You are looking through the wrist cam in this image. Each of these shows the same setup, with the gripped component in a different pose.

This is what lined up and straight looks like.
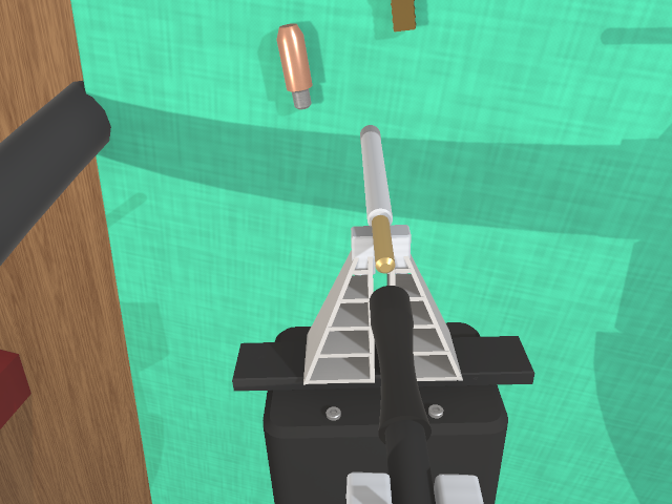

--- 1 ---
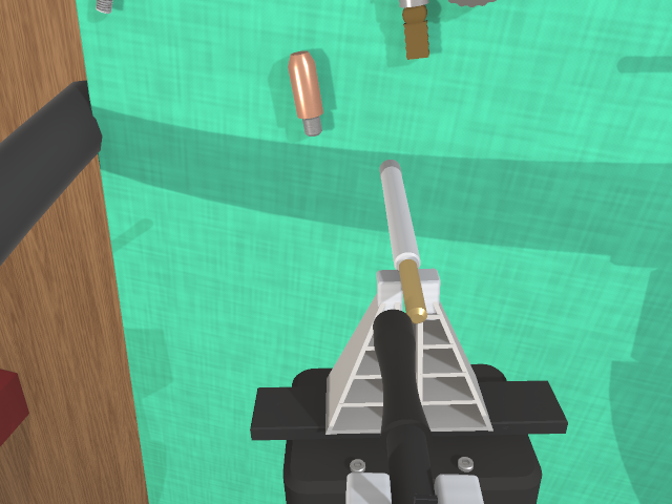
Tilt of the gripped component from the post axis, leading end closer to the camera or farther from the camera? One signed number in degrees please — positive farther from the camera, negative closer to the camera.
7

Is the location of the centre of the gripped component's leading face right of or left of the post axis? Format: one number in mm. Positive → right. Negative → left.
-7
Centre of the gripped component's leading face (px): [392, 325]
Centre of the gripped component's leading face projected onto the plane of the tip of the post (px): [392, 323]
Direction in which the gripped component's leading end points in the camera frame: [0.03, -0.44, 0.90]
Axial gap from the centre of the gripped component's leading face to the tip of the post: 1 mm

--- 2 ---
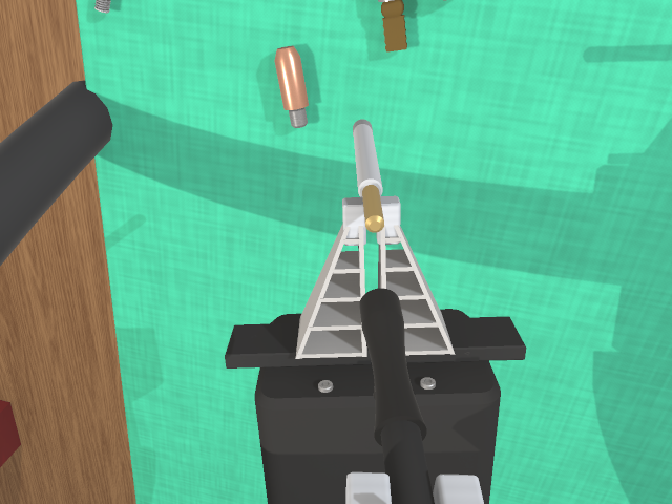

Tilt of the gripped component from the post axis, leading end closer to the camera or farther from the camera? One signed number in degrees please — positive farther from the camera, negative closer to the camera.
-5

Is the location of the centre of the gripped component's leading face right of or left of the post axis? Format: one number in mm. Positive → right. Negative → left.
-1
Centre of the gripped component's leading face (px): [379, 303]
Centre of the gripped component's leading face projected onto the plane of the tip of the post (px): [374, 258]
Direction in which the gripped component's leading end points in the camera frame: [-0.03, -0.55, 0.83]
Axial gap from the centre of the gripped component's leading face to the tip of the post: 24 mm
